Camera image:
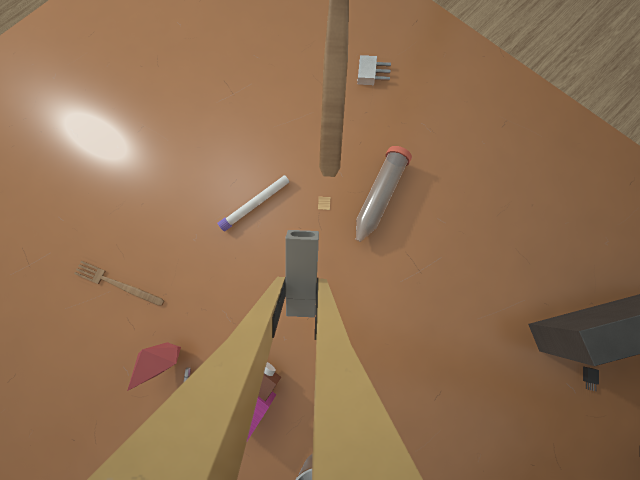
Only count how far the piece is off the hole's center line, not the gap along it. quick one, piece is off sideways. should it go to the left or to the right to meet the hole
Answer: to the left

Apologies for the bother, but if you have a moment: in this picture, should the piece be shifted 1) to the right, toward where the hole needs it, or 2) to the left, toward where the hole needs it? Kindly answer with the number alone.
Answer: 2

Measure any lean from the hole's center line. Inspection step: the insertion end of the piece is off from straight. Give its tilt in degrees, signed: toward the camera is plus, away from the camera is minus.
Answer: 2°

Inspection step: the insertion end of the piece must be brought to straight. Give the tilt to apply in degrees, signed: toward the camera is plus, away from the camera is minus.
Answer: -2°
